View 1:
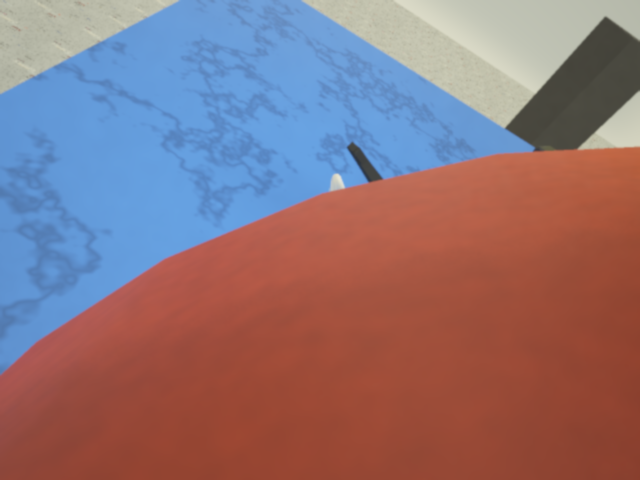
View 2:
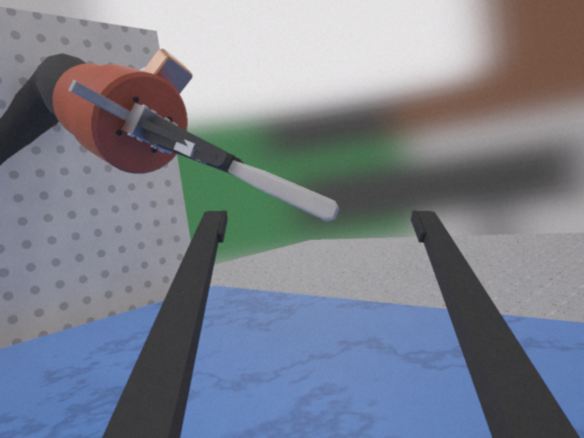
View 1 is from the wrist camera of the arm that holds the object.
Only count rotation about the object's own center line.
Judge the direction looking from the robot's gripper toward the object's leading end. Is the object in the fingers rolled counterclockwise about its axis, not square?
No

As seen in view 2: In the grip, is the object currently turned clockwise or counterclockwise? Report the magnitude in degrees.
Counterclockwise, 8 degrees

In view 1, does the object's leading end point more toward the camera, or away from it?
Away
